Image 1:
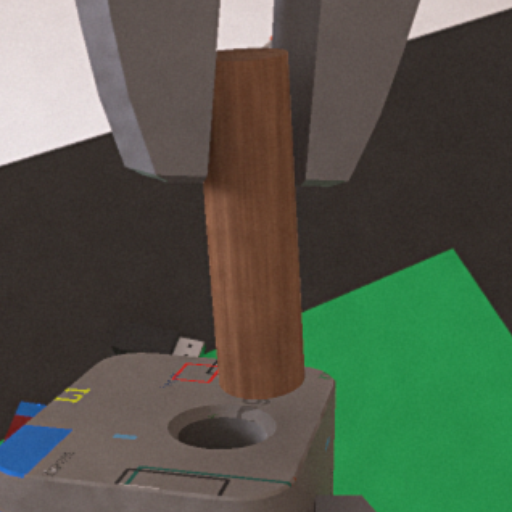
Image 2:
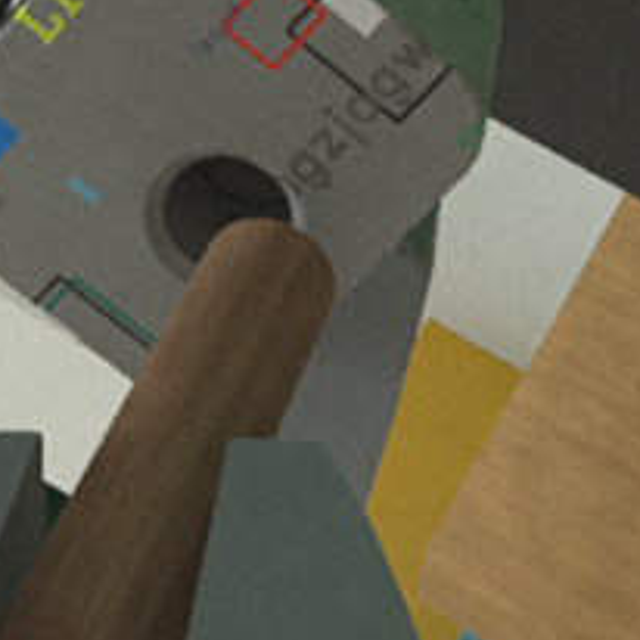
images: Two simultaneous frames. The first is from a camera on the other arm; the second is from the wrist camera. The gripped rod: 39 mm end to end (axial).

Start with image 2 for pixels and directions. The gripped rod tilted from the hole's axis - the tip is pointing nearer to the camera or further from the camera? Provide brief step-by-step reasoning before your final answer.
If it were straight, the gripped rod would be seen about 34° from end-on
It's seen about 39° from end-on
Its tail end leans 39 - 34 = 5° further from the camera, so its tip points nearer to the camera
Final answer: nearer
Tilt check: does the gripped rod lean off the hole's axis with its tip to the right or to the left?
right
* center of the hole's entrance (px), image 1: (222, 425)
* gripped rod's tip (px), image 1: (262, 378)
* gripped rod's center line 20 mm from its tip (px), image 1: (251, 219)
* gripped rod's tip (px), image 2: (270, 276)
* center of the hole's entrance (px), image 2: (224, 223)
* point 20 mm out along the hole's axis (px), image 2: (164, 375)
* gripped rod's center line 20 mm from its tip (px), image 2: (181, 457)
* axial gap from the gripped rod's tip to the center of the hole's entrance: 5.5 mm
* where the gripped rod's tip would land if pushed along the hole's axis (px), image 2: (282, 238)
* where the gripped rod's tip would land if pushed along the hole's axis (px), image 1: (261, 421)
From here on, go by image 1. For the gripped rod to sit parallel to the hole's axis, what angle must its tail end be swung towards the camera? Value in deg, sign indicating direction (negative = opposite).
-6
